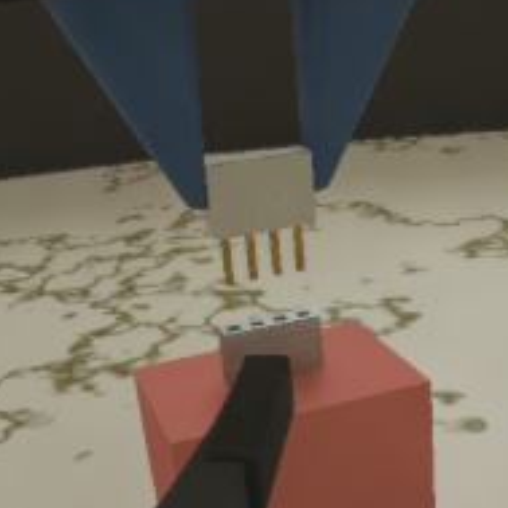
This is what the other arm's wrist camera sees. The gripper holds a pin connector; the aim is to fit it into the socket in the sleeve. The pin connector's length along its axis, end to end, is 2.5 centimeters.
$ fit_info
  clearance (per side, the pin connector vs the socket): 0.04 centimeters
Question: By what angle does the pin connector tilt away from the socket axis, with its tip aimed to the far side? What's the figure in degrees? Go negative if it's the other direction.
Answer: 0
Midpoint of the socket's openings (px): (268, 320)
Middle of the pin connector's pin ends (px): (265, 276)
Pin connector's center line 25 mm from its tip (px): (254, 155)
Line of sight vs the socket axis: 69°
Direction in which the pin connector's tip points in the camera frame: [0.04, 0.92, 0.40]
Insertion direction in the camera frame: [0.04, 0.92, 0.40]
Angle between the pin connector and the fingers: 0°
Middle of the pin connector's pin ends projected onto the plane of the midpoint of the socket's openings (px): (269, 321)
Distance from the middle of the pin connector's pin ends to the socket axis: 0.0003 m
